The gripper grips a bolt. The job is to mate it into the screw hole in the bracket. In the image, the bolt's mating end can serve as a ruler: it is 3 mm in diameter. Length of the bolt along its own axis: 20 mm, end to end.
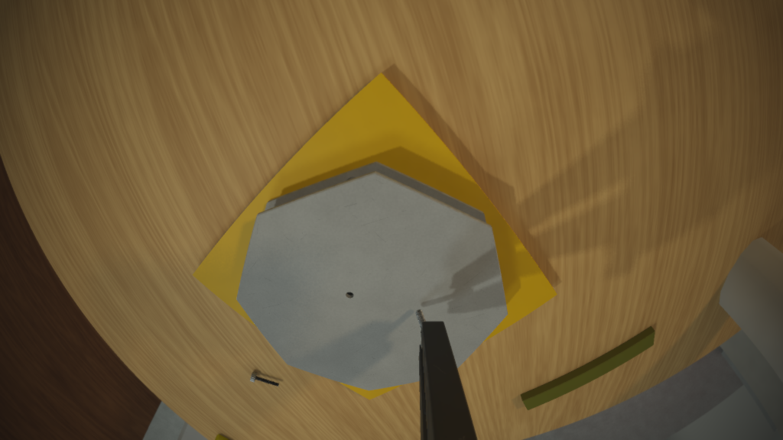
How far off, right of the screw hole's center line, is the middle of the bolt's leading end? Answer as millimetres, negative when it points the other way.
28.6
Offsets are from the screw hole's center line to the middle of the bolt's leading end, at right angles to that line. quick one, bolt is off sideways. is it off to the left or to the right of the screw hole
to the right
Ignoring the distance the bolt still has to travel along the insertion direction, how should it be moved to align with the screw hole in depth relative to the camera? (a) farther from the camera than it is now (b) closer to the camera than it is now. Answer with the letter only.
b
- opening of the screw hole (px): x=349, y=295
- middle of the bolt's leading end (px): x=418, y=311
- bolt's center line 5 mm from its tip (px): x=421, y=320
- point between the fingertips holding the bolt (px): x=430, y=338
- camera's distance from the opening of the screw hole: 13.3 cm
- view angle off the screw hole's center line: 41°
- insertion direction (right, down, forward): [0.00, -0.45, 0.89]
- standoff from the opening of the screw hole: 3.2 mm
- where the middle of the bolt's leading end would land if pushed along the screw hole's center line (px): x=418, y=306
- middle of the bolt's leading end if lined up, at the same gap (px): x=348, y=300
